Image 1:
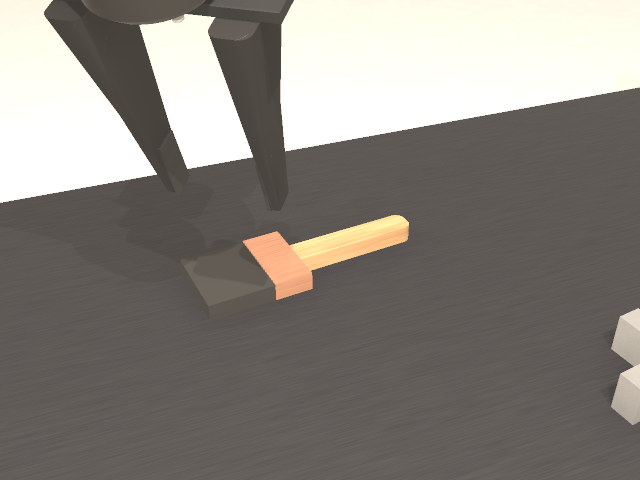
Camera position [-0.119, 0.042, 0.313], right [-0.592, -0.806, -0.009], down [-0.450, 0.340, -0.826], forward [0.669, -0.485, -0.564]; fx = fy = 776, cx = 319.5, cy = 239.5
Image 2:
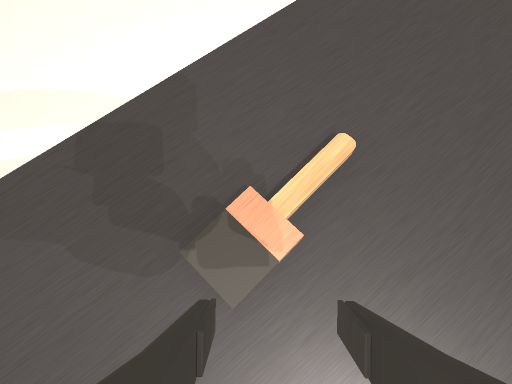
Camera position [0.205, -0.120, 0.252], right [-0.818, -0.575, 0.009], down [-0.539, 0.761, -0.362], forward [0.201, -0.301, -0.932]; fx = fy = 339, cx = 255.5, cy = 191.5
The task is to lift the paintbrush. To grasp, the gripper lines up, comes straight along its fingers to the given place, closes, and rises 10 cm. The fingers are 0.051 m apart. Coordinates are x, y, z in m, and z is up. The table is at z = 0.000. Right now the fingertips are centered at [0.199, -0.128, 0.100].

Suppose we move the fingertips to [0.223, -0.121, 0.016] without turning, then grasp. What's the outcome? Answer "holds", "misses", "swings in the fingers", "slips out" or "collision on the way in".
misses

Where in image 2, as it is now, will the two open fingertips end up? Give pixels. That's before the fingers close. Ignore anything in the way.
[192, 305] and [269, 306]

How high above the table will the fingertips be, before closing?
0.016 m

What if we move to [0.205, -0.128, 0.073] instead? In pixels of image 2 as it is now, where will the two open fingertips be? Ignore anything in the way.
[212, 309] and [314, 310]

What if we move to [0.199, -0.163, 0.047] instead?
[260, 266] and [345, 267]
